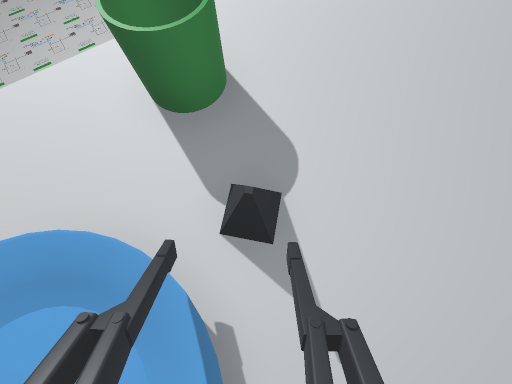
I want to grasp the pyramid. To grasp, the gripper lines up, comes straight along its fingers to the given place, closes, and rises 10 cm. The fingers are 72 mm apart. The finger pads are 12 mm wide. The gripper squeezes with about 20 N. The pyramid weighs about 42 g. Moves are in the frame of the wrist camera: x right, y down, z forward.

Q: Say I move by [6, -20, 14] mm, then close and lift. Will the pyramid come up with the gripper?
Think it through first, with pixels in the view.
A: Open fingertips: [191, 215] and [293, 217]
Their height above the table: 33 mm
Way in: clear.
The fingers overlap it by 5 mm from their tips.
They meet a corner or a slope.
That's too steep for friction to hold.
Answer: No.

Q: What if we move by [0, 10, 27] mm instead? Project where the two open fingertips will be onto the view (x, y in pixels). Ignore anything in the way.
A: [188, 252] and [282, 254]

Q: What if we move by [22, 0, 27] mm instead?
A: [217, 239] and [311, 241]

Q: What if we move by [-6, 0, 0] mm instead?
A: [167, 248] and [277, 250]

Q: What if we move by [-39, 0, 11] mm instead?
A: [125, 244] and [229, 246]

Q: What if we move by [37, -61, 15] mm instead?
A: [234, 157] and [335, 159]

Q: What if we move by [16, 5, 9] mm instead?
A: [204, 252] and [309, 254]
